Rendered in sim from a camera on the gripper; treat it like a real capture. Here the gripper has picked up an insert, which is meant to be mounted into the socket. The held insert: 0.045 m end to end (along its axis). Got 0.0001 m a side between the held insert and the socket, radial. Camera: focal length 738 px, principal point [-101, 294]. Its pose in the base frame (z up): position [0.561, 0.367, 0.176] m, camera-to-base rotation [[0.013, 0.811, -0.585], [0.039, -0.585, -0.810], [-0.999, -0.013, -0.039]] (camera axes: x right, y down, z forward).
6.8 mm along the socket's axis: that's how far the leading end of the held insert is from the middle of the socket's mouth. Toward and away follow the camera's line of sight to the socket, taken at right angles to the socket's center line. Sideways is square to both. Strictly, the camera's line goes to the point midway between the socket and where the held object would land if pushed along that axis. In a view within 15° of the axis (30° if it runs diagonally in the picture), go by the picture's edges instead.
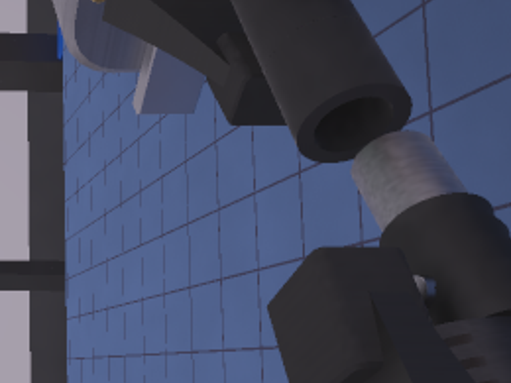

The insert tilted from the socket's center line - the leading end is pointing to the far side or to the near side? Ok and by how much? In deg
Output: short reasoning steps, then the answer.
If it were straight, the insert would be seen about 53° from end-on
It's seen about 46° from end-on
Its tail end leans 53 - 46 = 7° to the near side, so its leading end points to the far side
So: 7 degrees to the far side
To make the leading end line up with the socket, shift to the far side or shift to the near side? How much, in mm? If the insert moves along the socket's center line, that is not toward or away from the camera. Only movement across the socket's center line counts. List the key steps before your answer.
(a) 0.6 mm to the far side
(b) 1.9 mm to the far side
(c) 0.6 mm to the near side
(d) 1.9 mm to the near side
Leading end at [390, 158], socket at [352, 125]
Gap along the axis ≈ 6.8 mm
Pushed straight in, it lands at [372, 125]
Its miss has a component of 8.6 px to the far side
Scale that way ≈ 4.51 px/mm
Offset = 8.6 / 4.51 = 1.9 mm
So: d
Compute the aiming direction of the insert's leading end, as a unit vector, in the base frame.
[-0.99, -0.10, -0.07]
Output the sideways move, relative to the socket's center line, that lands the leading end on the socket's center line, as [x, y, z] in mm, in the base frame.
[0.0, -0.1, 2.8]
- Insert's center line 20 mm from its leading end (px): [455, 262]
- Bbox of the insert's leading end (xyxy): [351, 130, 430, 185]
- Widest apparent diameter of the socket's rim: 85 px
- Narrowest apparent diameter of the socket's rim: 46 px
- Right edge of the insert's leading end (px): [429, 140]
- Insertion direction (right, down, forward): [0.00, -0.81, 0.59]
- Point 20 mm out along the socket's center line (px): [409, 231]
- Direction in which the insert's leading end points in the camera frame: [0.05, -0.75, 0.66]
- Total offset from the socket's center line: 2.8 mm
